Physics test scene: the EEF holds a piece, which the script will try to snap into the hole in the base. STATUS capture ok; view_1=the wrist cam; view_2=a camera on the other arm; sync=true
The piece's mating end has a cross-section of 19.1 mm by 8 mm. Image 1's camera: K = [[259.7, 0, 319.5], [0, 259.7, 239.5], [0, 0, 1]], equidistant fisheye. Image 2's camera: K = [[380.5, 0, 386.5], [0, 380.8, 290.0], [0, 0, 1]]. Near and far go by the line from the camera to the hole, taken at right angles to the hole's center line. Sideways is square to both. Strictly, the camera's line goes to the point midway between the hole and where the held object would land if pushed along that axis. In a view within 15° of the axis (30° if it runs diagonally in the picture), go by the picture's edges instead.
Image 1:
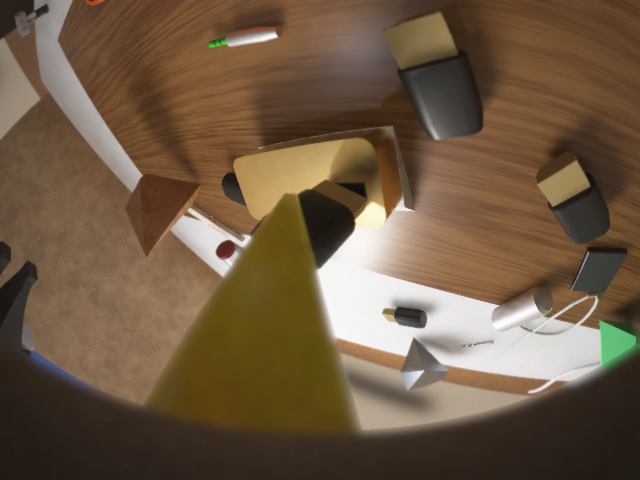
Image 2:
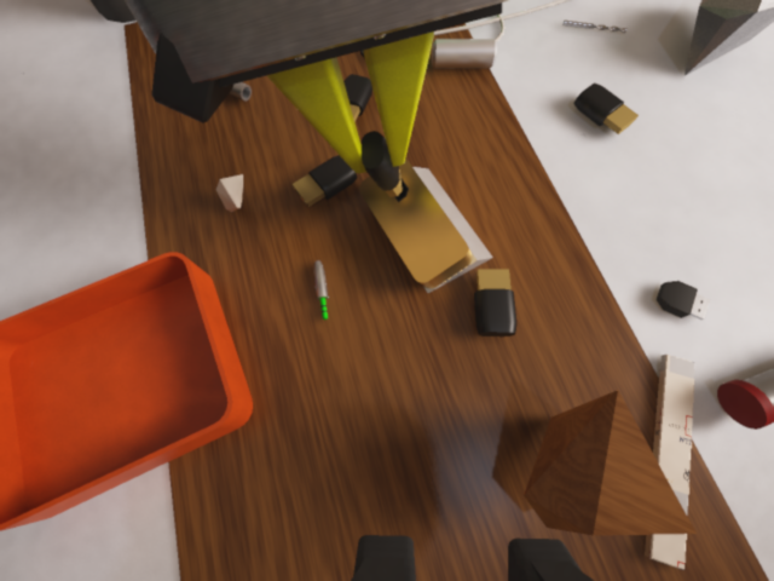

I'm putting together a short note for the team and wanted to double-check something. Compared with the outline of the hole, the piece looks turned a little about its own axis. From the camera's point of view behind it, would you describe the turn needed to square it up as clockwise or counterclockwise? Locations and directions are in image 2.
Counterclockwise

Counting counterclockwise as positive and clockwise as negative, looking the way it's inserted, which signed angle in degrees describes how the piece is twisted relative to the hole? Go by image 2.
-27°

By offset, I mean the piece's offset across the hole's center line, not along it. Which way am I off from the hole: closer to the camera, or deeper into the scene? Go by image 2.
Deeper into the scene.

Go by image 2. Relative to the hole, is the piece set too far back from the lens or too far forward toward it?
Too far back from the lens, 1.5 mm.
